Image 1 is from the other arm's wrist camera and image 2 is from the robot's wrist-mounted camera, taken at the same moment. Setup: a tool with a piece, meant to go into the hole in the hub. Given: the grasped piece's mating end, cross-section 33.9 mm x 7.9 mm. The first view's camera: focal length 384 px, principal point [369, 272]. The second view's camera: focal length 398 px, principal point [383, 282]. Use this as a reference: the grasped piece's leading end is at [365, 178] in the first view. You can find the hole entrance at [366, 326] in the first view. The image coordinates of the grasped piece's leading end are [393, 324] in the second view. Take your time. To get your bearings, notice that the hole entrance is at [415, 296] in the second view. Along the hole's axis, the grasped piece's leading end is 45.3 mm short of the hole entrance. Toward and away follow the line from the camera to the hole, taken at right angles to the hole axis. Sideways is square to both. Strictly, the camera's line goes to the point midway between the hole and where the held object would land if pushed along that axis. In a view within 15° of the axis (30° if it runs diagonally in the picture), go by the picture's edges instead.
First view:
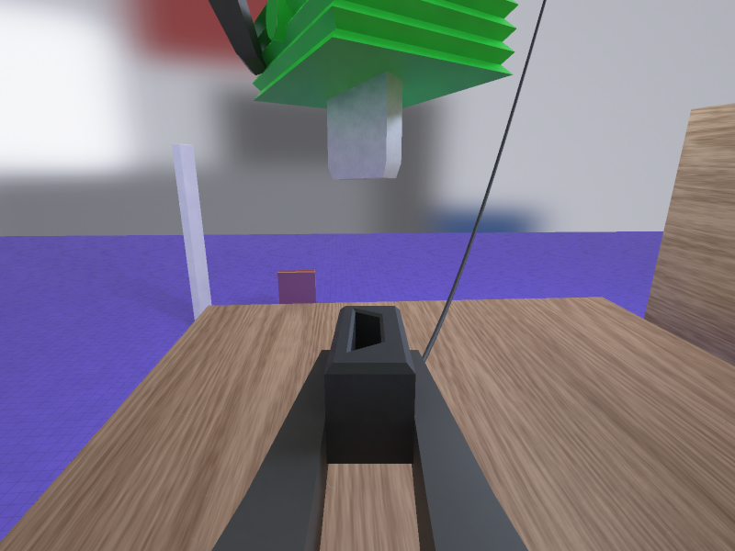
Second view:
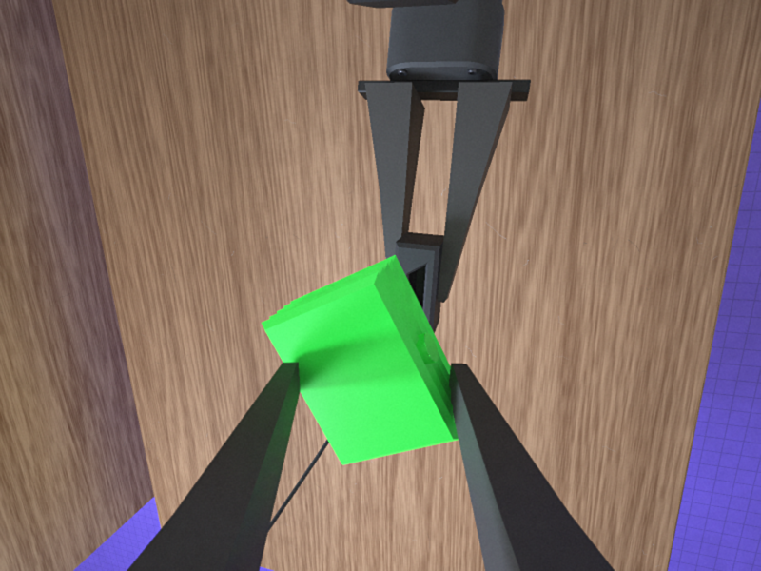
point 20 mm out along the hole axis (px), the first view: [366, 264]
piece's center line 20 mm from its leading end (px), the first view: [365, 101]
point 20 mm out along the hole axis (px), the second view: [406, 311]
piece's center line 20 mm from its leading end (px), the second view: [379, 346]
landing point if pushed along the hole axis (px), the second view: [416, 288]
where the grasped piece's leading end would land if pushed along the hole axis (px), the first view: [366, 332]

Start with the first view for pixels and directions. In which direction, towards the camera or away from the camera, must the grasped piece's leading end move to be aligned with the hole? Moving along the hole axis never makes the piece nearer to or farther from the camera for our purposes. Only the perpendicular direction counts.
away

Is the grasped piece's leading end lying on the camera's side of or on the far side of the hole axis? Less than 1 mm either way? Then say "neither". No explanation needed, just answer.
camera's side

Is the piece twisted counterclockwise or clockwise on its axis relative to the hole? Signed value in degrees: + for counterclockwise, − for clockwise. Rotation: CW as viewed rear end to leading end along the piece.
30
